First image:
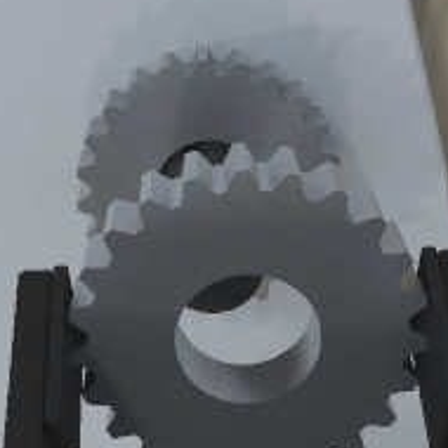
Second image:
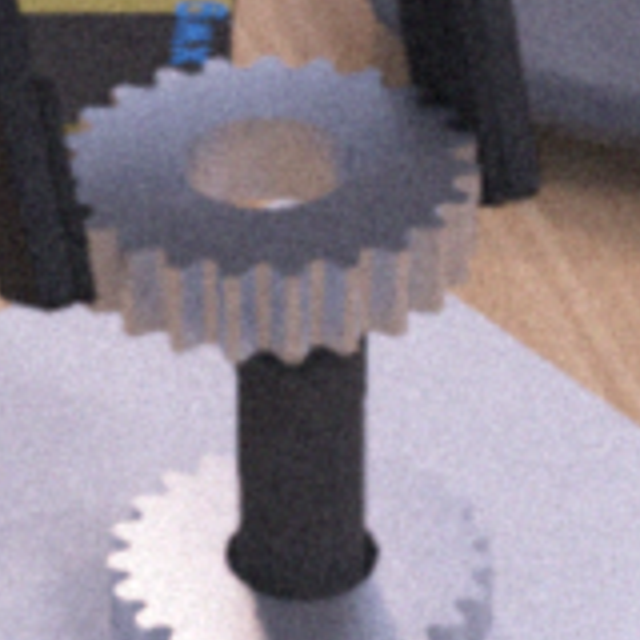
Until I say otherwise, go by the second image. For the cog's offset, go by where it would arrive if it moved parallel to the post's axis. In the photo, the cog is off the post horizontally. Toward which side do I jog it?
The right side
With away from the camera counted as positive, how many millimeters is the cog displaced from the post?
-1 mm
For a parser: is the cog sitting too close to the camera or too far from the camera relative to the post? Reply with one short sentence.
It is too close to the camera.
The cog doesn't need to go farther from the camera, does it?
Yes, it does.
